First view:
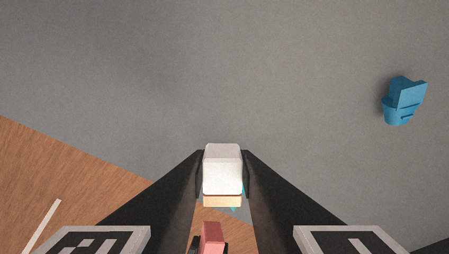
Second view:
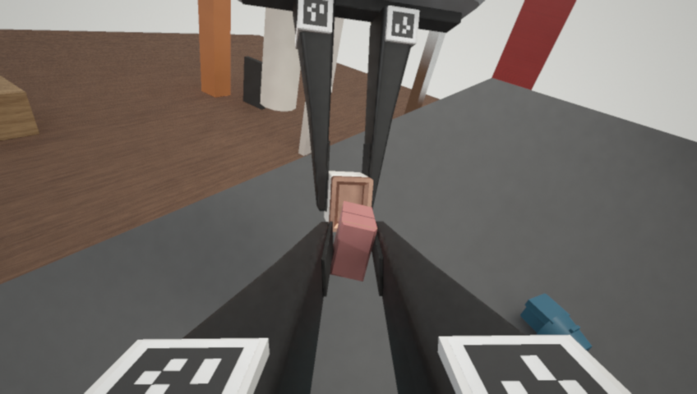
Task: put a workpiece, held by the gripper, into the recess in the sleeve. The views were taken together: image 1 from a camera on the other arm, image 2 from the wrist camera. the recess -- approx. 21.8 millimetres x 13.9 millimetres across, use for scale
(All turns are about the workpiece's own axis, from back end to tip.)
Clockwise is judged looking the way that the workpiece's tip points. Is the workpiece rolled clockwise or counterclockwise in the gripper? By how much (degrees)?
Clockwise, 14°
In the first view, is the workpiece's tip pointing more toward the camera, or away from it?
Toward
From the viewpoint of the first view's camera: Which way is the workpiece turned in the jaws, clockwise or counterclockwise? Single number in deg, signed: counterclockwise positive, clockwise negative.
14
